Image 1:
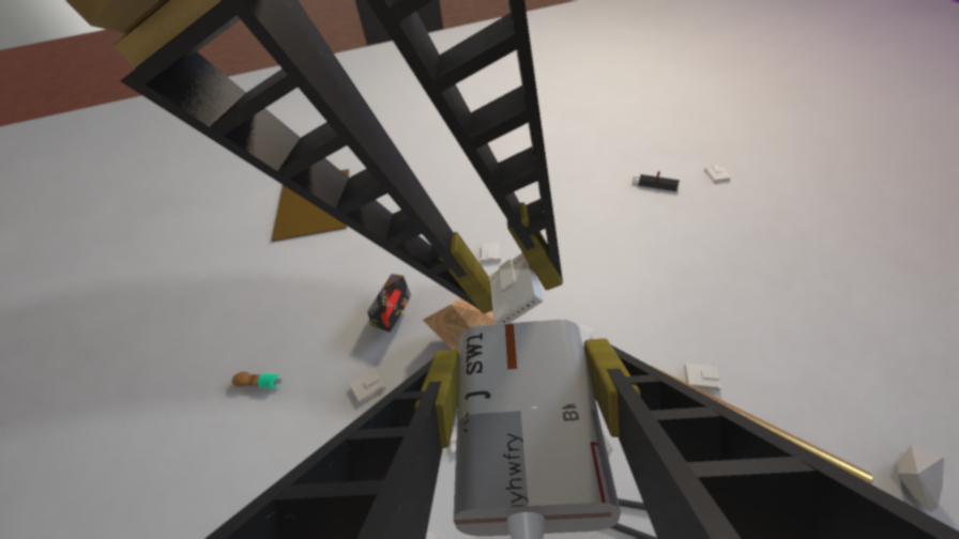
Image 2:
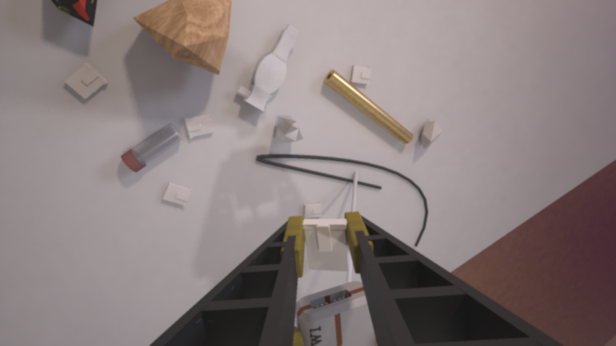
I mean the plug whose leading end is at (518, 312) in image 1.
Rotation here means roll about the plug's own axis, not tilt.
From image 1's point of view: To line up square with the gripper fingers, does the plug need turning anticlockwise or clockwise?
clockwise
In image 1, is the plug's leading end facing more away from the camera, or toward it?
toward
